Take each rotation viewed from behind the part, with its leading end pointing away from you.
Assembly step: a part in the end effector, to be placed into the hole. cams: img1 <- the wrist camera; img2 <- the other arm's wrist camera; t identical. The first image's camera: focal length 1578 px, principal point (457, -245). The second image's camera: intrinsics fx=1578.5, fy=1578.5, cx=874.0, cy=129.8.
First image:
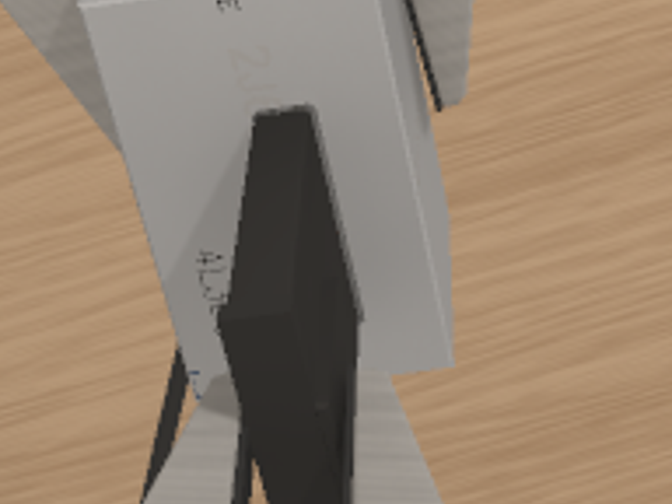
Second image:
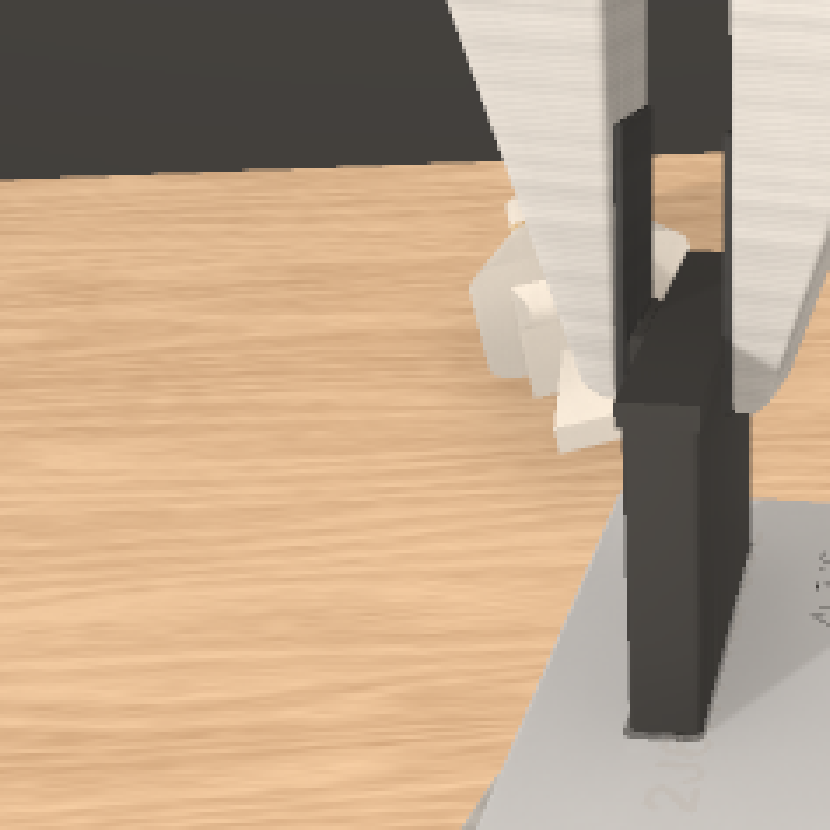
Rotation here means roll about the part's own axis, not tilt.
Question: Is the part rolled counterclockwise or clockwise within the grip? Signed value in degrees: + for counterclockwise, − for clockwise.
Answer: 9.0
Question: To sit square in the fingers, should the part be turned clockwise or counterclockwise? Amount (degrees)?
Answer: Clockwise, 9.0°
